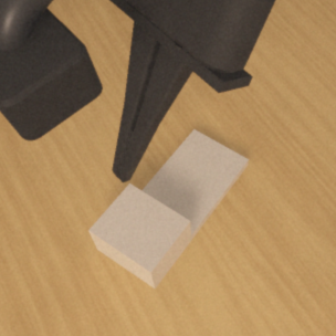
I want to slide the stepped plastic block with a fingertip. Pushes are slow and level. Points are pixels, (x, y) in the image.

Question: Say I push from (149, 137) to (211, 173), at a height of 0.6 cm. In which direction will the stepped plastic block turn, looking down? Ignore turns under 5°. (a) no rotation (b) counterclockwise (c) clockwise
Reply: c

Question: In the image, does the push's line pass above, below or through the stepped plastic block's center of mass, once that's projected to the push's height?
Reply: Above it

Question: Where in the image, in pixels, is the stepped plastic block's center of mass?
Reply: (159, 217)

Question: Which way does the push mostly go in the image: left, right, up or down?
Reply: right
